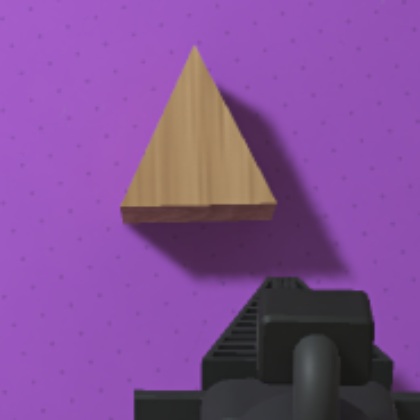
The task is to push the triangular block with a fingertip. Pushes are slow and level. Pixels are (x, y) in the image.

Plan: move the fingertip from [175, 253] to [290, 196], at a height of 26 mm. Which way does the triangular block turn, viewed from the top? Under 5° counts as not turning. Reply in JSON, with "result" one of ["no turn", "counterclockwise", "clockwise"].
{"result": "counterclockwise"}

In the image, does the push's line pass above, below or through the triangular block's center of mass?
Below it

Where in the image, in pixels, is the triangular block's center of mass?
[196, 161]

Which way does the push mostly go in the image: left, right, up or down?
right
